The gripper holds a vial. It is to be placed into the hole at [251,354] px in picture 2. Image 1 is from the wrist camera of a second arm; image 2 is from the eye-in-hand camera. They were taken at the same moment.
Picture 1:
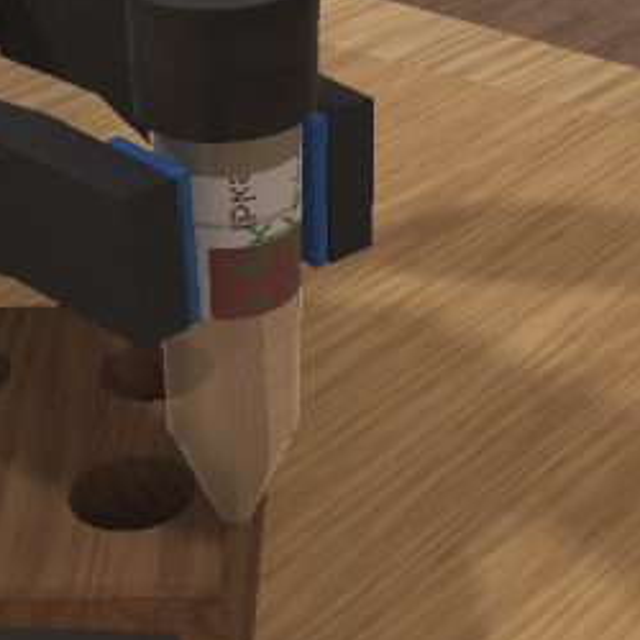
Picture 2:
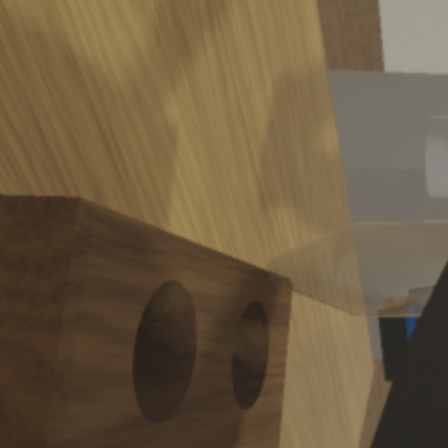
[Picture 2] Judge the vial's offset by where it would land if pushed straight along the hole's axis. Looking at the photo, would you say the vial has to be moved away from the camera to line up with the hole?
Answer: No
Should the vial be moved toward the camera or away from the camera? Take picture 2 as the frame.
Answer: toward the camera
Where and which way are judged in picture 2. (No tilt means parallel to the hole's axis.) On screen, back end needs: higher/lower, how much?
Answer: Lower, 2°
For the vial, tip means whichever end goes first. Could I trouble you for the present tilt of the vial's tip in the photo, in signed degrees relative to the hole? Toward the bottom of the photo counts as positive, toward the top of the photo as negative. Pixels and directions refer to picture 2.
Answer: +2°
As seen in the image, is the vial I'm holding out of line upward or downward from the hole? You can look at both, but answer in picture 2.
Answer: upward
